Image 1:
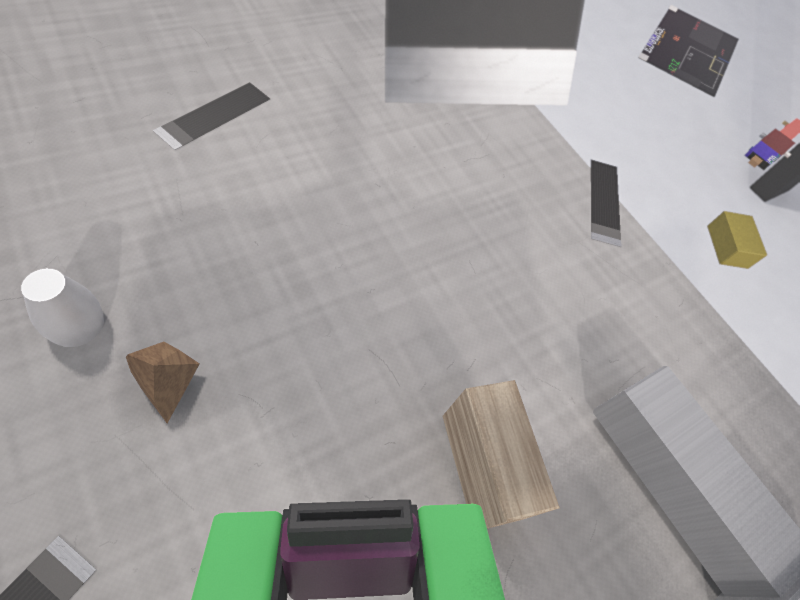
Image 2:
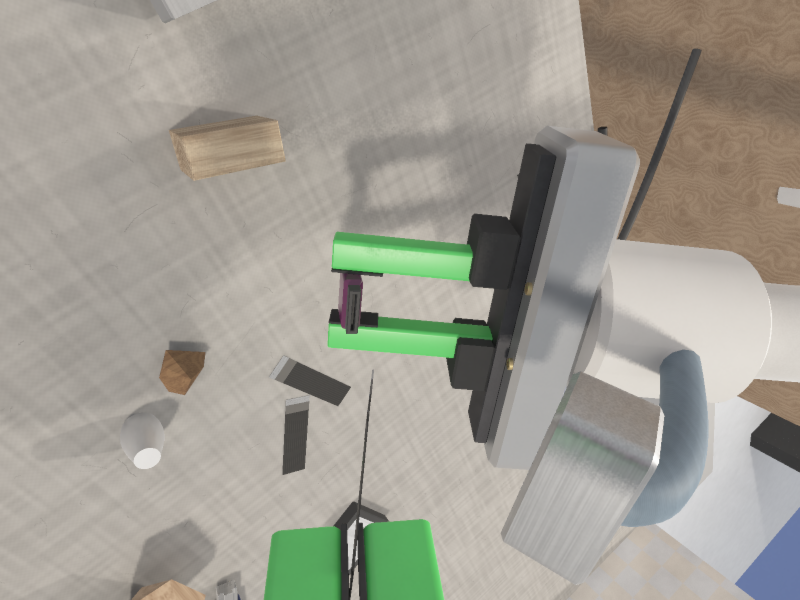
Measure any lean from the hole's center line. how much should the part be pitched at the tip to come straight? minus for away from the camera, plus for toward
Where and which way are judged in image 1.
-10.7°
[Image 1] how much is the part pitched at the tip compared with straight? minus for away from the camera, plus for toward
+10.7°
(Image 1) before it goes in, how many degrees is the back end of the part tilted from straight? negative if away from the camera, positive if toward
-10.7°
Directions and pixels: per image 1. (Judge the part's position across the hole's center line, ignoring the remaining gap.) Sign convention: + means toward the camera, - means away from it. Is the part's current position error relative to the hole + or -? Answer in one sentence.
The error is -.
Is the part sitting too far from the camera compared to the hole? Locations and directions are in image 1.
Yes
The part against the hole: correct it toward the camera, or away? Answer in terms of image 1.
toward the camera
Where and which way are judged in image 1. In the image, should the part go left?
Yes
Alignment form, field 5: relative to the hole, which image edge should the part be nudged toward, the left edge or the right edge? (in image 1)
Left edge
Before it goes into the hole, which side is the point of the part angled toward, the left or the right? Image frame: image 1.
It's angled toward the right.
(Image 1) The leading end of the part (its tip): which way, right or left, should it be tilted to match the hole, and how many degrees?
Left, 3.0°
